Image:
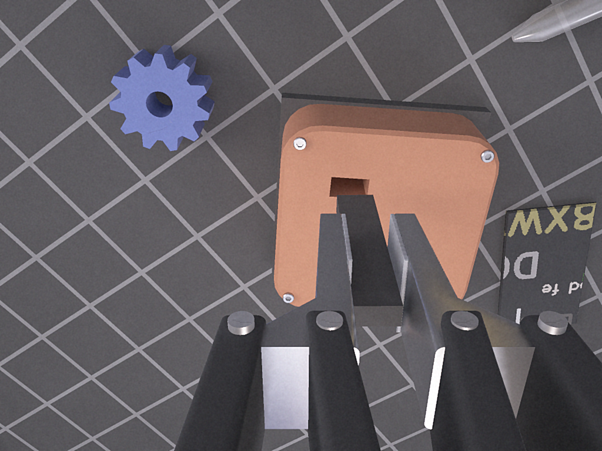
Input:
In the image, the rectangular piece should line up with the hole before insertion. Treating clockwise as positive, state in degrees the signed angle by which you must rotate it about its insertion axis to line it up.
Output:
+4.1°
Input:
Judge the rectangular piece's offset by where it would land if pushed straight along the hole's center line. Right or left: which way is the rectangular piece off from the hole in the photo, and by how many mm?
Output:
Right, 1 mm
